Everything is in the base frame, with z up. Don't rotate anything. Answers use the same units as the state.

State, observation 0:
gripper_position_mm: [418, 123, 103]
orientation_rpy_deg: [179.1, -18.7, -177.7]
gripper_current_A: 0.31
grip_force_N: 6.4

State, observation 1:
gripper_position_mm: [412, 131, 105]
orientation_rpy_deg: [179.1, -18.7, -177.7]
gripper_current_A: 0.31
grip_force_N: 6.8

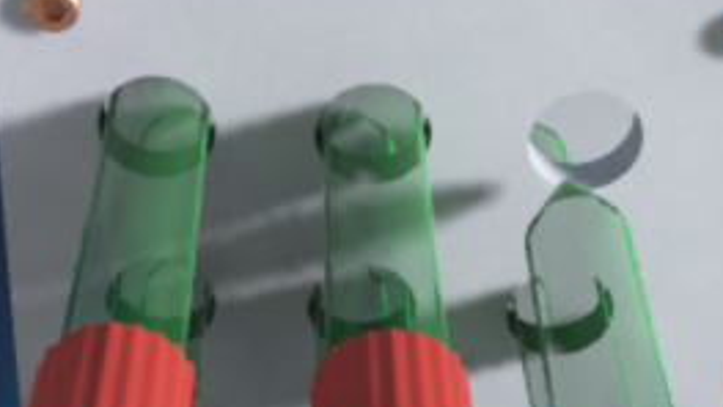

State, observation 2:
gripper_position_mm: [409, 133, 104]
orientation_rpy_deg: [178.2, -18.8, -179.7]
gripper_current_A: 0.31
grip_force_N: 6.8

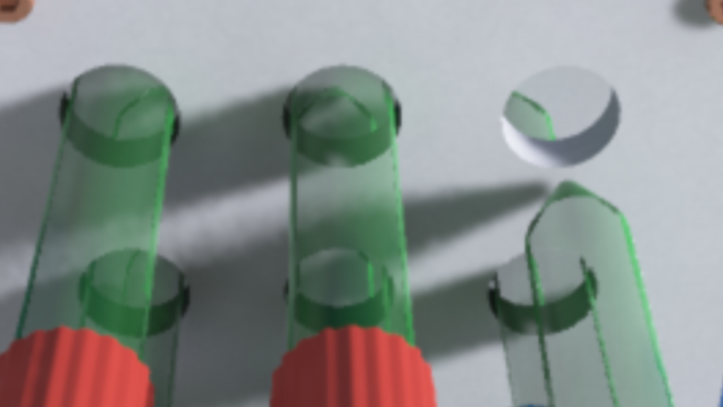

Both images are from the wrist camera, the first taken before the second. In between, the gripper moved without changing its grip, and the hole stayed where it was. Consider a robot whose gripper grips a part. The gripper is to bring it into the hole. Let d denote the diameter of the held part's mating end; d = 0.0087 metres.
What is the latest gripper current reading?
0.31 A
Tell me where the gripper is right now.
[409, 133, 104]
